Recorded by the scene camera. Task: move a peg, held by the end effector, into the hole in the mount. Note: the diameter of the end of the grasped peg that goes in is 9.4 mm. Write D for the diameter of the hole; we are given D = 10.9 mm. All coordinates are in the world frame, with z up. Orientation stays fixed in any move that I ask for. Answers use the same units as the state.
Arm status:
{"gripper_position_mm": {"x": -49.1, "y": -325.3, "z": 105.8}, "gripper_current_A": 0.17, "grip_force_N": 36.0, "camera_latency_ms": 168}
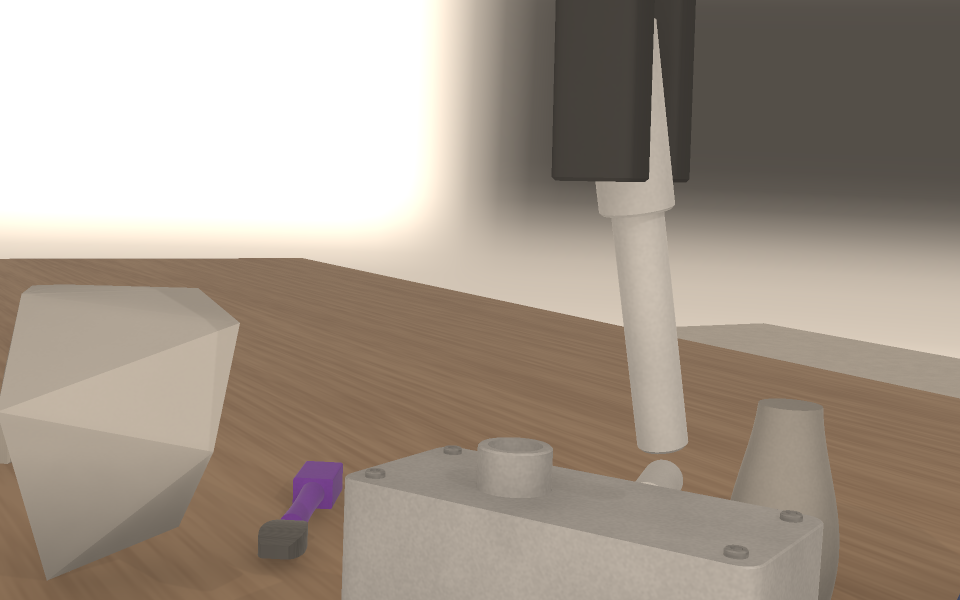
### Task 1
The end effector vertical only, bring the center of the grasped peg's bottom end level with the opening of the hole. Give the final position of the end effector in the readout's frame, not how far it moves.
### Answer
{"x": -49.1, "y": -325.3, "z": 102.1}
